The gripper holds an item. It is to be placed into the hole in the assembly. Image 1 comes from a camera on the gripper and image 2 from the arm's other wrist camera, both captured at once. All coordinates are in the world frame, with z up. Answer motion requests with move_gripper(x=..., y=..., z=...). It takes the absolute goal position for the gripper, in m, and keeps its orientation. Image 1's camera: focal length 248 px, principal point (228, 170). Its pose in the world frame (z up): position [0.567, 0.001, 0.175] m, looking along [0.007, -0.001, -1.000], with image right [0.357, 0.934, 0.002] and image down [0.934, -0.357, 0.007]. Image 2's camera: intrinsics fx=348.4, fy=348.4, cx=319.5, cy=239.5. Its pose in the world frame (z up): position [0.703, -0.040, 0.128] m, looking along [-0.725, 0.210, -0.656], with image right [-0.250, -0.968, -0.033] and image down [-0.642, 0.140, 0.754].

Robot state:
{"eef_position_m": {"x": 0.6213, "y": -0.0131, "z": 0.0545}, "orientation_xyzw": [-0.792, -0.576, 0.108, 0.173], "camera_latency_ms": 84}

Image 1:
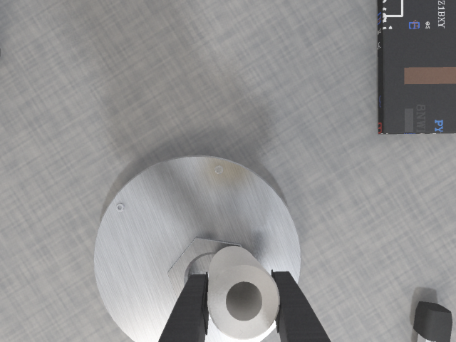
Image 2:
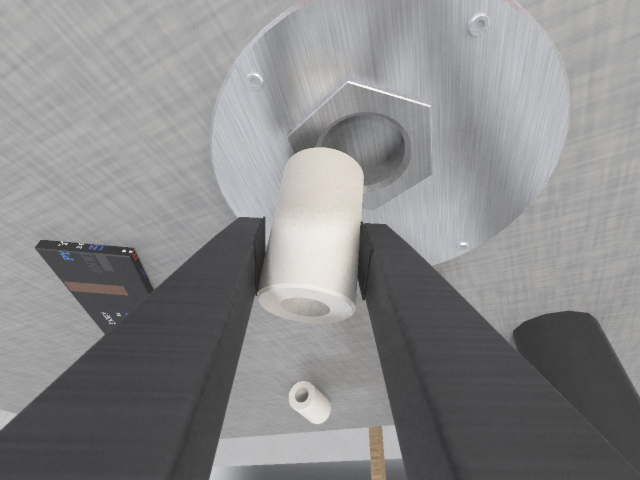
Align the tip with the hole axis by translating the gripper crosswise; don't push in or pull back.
move_gripper(x=0.6237, y=-0.0280, z=0.0545)
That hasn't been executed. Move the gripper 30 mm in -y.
move_gripper(x=0.6213, y=-0.0431, z=0.0545)
